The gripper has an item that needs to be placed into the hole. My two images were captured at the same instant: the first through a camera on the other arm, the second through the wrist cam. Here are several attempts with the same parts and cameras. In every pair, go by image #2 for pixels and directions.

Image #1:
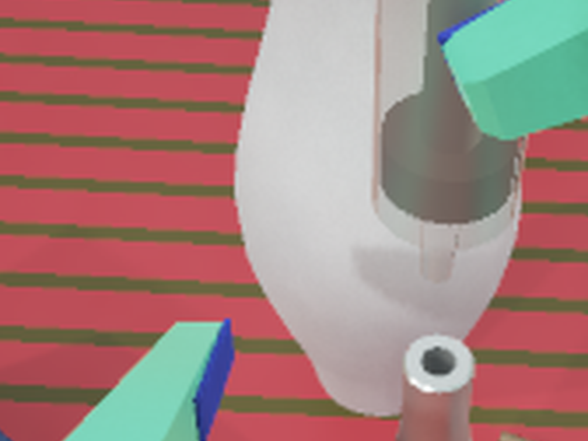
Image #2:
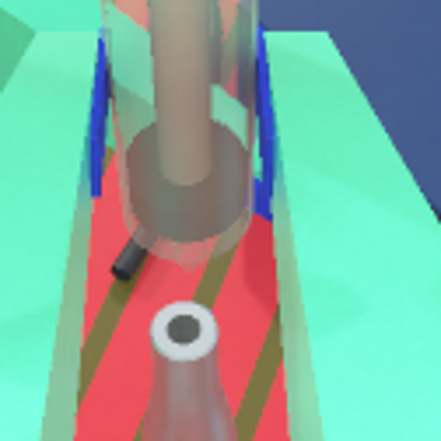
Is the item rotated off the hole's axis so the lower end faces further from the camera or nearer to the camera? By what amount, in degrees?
2 degrees further

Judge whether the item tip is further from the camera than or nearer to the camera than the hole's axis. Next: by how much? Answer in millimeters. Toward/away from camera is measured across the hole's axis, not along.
0.4 mm further

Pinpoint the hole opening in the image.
(183, 329)

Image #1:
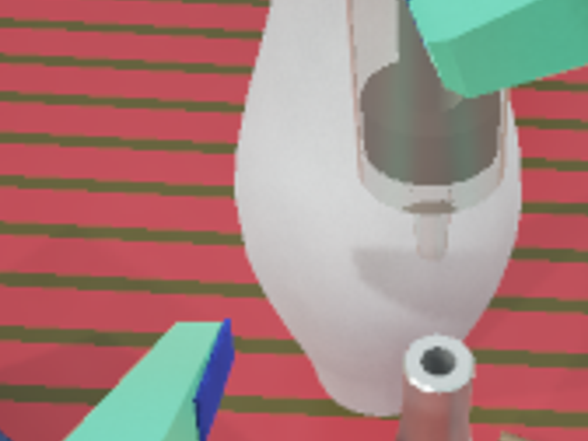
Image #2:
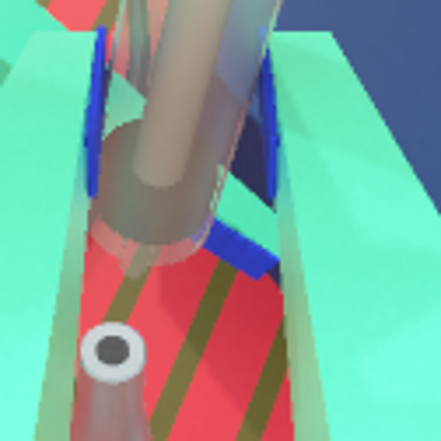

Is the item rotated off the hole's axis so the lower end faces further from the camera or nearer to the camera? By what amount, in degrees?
1 degree nearer

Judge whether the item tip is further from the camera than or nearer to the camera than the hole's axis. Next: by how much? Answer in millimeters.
1.0 mm further

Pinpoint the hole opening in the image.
(112, 350)

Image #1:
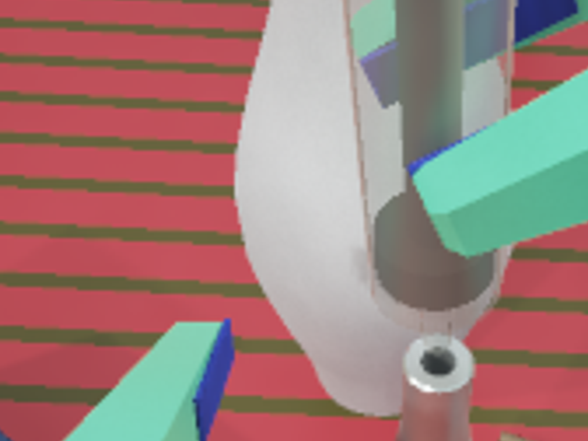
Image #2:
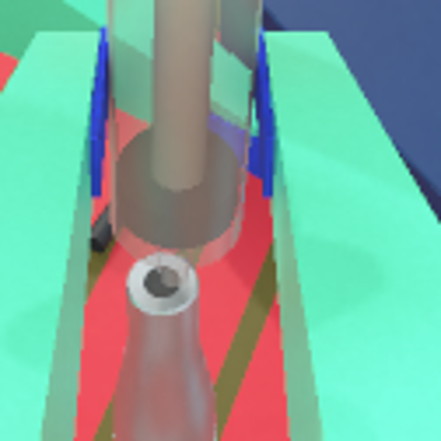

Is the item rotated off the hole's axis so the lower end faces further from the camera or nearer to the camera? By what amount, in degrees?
3 degrees nearer

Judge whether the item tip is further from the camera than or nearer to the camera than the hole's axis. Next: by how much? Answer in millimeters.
0.3 mm nearer

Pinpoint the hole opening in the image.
(162, 281)

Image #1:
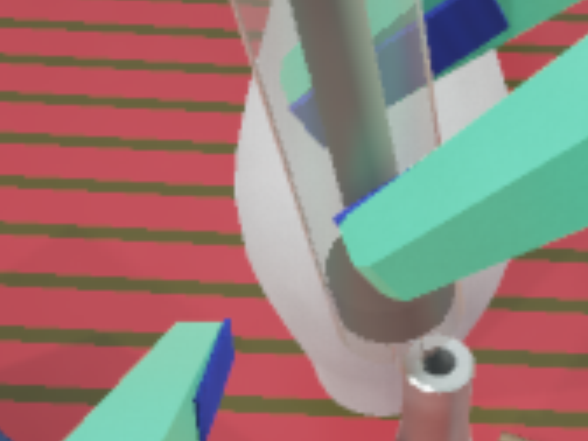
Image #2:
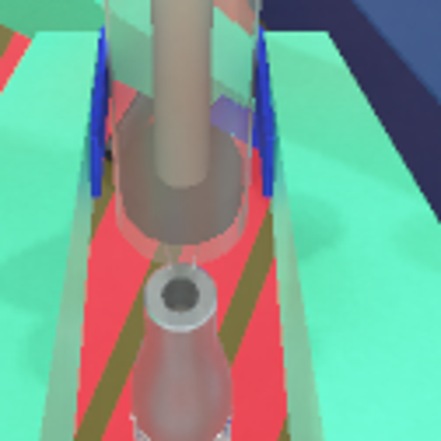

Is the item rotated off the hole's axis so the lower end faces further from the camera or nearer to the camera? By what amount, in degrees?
9 degrees nearer

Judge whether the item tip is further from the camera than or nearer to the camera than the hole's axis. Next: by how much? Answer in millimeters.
3.7 mm further

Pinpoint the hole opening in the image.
(180, 294)
